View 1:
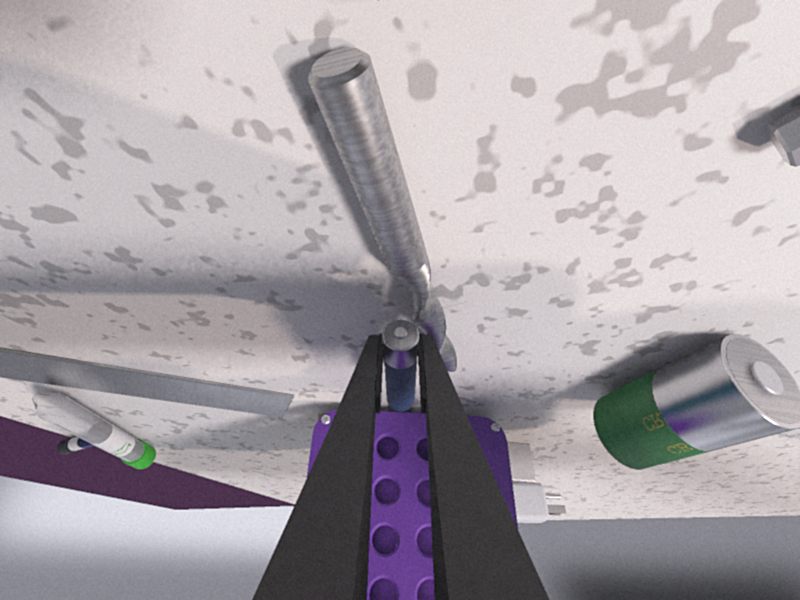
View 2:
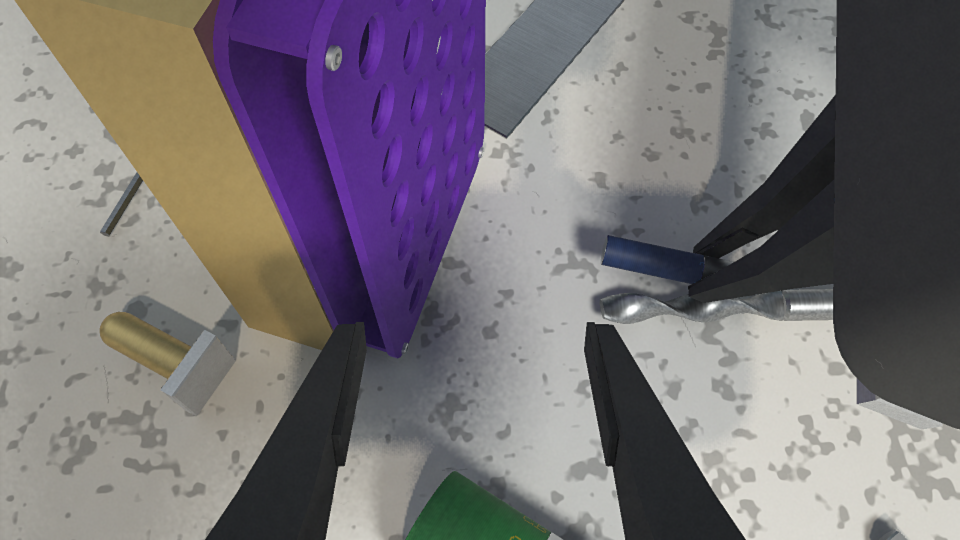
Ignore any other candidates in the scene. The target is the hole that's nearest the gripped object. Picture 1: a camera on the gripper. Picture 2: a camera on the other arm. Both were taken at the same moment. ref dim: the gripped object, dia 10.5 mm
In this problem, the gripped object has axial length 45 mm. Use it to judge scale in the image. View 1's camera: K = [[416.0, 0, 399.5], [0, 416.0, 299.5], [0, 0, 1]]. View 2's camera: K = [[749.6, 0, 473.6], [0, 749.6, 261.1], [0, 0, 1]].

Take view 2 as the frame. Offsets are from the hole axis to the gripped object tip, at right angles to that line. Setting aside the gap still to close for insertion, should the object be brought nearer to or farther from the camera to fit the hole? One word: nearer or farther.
nearer
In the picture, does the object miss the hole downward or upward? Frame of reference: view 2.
It misses downward in the picture.
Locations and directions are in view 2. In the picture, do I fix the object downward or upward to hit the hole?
Fix it upward in the picture.
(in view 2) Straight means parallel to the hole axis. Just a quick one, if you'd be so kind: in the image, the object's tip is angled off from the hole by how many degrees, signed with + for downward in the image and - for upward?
+3°
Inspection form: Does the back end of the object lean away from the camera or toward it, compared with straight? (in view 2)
The back end leans 5° away from the camera.
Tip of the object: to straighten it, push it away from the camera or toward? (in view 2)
Away
